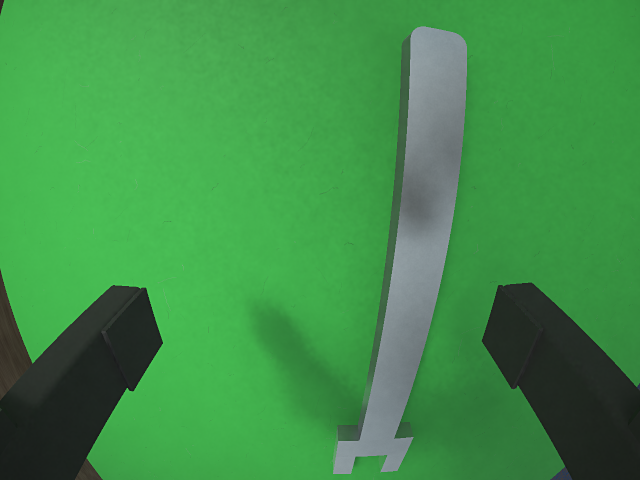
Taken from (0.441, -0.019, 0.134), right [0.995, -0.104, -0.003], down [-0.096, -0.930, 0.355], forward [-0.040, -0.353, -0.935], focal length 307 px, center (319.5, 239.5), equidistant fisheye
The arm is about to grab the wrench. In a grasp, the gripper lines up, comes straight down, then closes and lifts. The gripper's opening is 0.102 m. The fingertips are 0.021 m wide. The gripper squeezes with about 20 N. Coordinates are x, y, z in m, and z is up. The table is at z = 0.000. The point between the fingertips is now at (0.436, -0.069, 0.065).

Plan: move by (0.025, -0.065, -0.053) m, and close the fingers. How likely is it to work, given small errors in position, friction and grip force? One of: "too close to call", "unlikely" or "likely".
likely
